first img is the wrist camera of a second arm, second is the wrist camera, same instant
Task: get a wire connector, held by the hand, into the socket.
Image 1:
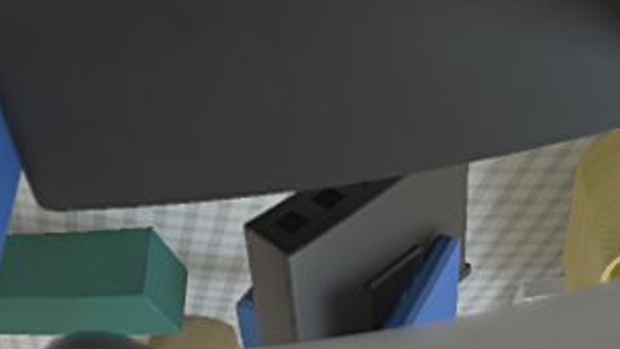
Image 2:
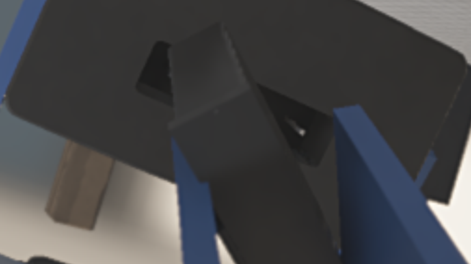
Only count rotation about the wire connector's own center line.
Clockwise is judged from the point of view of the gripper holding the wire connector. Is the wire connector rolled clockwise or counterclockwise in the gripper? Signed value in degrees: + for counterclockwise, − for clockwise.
20.0
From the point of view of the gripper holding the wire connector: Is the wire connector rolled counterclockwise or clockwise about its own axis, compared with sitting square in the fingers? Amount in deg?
counterclockwise, 20.0 deg
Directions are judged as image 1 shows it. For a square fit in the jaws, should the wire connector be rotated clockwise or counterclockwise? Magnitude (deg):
counterclockwise, 20.0 deg
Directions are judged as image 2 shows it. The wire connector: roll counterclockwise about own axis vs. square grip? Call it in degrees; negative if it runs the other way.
20.0
